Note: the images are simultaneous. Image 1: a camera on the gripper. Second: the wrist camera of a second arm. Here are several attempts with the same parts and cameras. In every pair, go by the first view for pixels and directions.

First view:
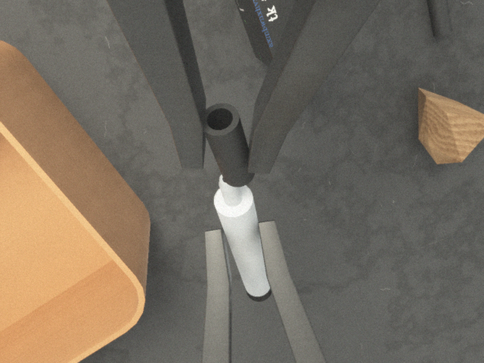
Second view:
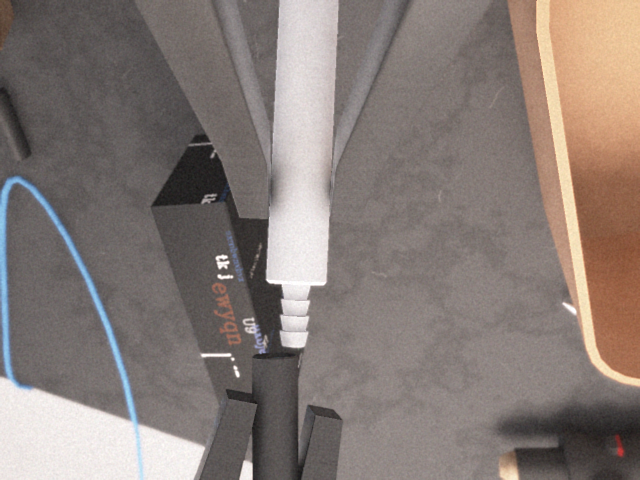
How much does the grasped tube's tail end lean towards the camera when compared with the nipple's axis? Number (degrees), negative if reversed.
+1
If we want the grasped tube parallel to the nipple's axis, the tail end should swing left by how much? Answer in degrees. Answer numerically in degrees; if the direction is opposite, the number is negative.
-3
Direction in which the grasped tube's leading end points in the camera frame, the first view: [0.16, 0.46, 0.87]

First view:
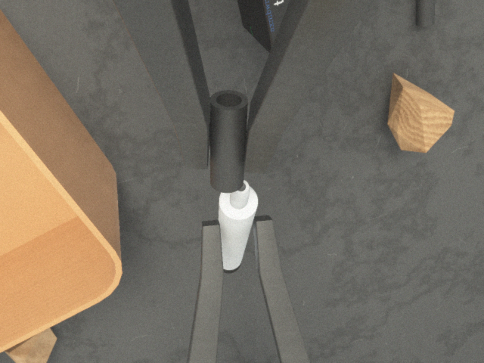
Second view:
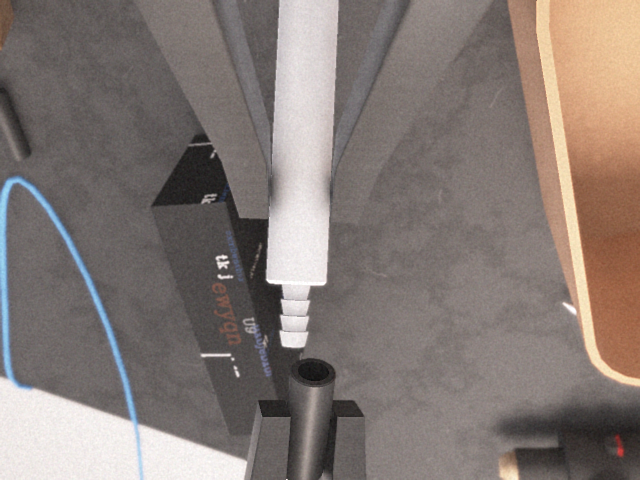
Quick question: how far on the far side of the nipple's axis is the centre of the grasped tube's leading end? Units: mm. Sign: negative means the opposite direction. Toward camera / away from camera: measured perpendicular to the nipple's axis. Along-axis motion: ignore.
-1
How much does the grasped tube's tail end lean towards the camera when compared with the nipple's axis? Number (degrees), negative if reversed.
-29
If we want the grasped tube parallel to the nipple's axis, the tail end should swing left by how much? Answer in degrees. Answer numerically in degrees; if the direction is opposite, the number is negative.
-4
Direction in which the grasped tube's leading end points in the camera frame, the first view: [-0.04, 0.76, 0.65]
